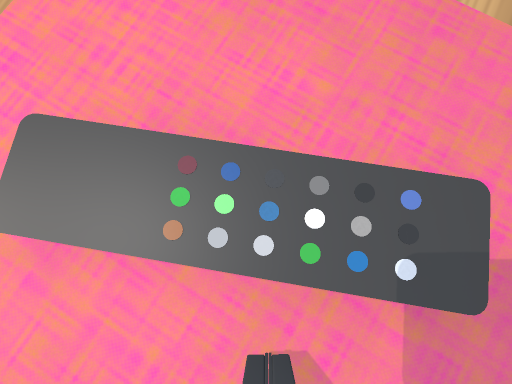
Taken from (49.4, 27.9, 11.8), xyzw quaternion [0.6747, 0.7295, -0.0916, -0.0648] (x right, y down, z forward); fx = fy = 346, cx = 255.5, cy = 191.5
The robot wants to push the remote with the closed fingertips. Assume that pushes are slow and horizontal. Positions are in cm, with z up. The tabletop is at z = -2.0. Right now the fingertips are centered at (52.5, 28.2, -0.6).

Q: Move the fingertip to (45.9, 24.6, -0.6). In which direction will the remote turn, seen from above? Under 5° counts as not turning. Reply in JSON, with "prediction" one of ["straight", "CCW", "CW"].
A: {"prediction": "CW"}
